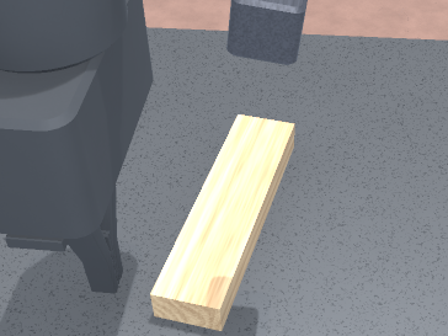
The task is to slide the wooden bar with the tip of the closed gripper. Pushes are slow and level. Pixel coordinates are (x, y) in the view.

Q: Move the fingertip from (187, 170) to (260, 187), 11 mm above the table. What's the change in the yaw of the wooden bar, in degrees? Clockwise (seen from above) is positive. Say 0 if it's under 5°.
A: 26
